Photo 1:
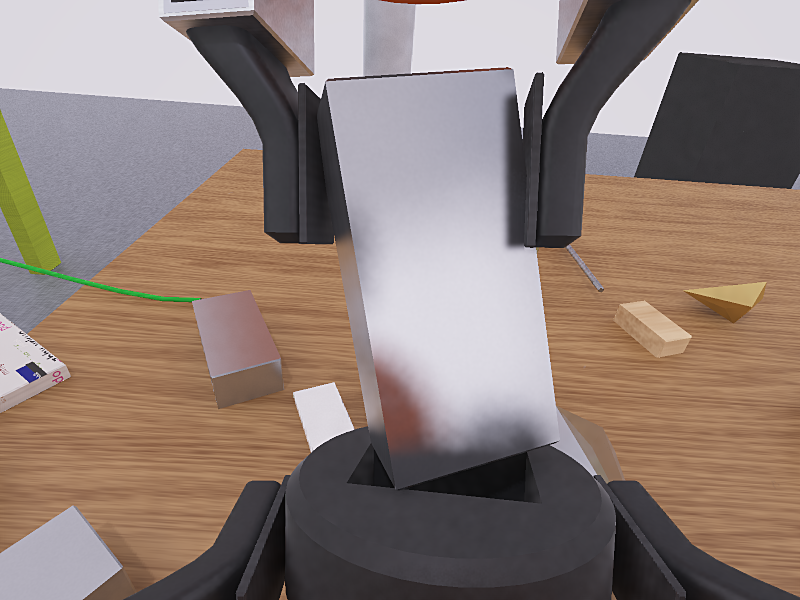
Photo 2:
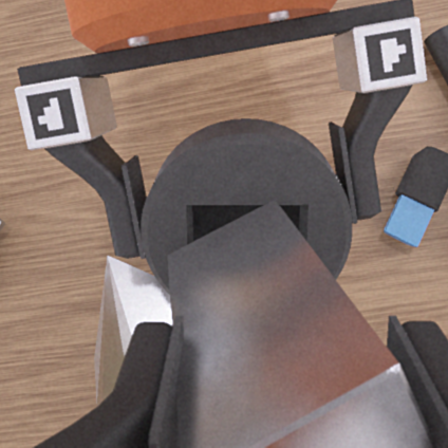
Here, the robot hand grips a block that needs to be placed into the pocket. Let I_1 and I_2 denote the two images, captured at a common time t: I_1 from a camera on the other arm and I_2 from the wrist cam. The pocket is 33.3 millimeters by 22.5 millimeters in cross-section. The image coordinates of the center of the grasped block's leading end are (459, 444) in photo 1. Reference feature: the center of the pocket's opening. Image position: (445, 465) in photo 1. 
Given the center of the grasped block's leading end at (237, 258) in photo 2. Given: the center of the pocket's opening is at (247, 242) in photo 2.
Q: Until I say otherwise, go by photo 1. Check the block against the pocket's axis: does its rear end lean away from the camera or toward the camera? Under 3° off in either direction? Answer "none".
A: Toward

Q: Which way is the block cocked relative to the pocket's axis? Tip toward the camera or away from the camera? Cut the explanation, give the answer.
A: Away

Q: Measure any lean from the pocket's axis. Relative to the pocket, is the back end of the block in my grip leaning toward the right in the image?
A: No

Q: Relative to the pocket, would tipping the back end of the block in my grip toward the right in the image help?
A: Yes

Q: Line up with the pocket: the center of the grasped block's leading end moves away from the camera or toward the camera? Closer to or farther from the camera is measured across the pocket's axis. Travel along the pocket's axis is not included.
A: Toward

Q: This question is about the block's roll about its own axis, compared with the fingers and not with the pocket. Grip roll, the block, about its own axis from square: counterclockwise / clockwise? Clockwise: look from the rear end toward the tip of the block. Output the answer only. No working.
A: Counterclockwise

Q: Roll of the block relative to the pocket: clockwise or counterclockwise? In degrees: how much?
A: Counterclockwise, 25°

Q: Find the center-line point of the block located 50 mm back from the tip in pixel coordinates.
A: (420, 193)

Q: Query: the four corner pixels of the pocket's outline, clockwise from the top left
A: (374, 437), (526, 450), (542, 503), (346, 483)

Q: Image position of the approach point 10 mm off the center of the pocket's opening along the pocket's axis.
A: (446, 415)

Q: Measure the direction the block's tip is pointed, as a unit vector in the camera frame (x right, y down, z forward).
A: [0.16, 0.98, 0.12]

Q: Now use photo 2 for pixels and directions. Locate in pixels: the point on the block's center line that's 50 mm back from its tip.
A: (288, 388)

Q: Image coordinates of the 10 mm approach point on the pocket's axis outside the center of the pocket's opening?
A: (247, 261)

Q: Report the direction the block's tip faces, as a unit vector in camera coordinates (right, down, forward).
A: [-0.17, -0.19, 0.97]

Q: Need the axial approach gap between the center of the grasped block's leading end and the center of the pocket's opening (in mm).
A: 3 mm

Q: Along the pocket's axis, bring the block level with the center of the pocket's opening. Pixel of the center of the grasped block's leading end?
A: (237, 252)

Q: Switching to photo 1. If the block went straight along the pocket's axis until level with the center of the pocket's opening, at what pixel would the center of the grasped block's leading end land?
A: (458, 459)
